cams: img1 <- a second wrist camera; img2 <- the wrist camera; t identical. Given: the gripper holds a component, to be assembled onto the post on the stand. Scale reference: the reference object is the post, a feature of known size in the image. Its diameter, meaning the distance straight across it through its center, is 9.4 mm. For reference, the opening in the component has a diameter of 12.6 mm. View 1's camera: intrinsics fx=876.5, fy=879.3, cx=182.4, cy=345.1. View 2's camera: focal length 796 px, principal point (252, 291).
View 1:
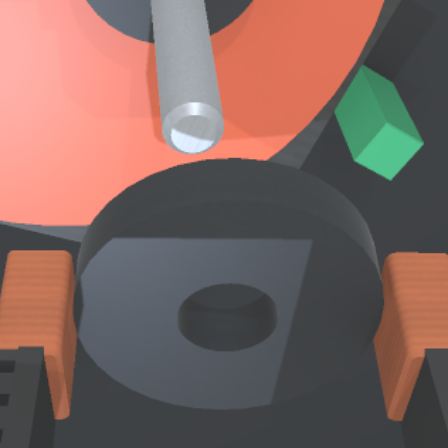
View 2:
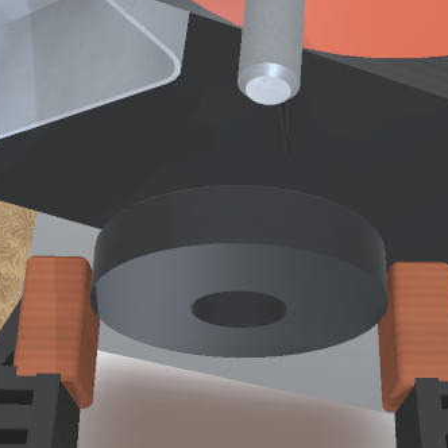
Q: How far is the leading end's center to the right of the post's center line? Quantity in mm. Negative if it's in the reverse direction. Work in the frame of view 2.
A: -2

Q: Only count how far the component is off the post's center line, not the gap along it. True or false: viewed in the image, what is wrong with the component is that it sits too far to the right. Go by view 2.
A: False

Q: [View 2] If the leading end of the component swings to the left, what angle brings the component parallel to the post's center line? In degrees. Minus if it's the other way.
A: -4

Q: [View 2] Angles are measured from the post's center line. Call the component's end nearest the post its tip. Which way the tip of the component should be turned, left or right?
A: It should be turned to the right.

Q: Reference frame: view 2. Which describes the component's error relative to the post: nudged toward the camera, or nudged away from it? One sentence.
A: It's nudged toward the camera.

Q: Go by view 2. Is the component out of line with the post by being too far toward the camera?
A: Yes
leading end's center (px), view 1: (225, 275)
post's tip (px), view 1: (193, 134)
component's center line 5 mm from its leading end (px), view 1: (226, 304)
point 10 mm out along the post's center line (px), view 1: (199, 177)
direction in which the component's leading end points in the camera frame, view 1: [0.00, -0.77, 0.64]
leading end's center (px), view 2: (240, 258)
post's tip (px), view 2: (268, 90)
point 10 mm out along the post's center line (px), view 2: (263, 147)
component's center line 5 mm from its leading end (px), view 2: (239, 293)
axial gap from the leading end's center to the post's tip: 29 mm
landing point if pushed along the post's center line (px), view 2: (255, 85)
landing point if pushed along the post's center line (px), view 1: (206, 139)
